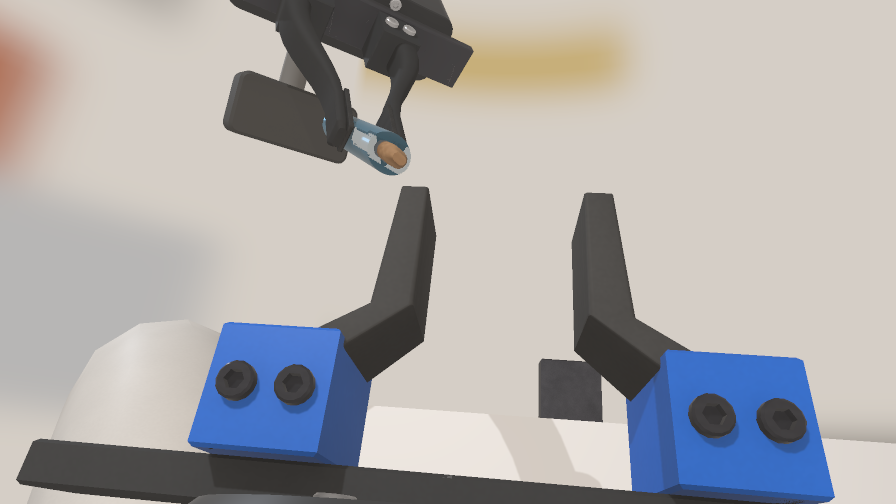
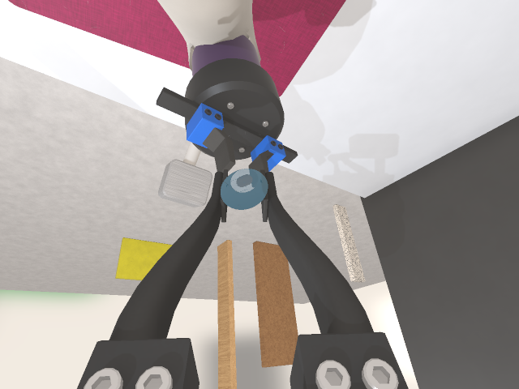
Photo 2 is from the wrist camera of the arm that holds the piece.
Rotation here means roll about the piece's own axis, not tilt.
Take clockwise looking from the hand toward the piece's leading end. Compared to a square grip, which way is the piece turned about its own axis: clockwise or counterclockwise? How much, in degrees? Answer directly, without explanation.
21 deg counterclockwise
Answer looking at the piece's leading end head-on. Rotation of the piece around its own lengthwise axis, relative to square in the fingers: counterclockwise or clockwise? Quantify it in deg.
21 deg clockwise
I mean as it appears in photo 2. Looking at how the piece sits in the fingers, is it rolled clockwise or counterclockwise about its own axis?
Counterclockwise
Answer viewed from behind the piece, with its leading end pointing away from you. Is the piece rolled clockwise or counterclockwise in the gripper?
Counterclockwise
